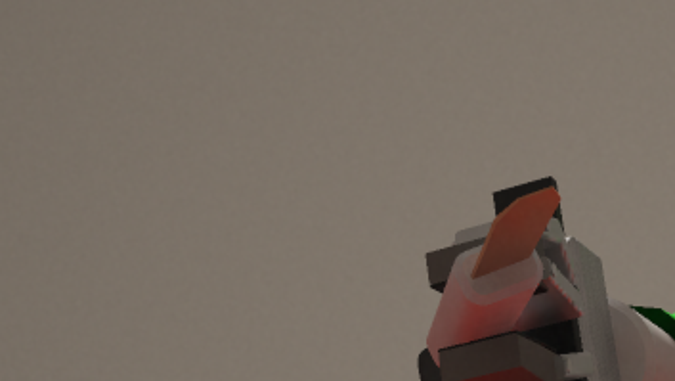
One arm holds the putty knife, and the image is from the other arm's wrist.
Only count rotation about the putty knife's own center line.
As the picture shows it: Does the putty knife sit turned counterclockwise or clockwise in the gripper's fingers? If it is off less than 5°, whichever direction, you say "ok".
counterclockwise

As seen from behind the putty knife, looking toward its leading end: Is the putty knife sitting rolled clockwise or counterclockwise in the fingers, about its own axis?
clockwise

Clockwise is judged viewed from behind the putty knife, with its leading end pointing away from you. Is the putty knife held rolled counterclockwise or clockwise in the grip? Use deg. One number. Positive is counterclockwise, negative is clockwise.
-18.2
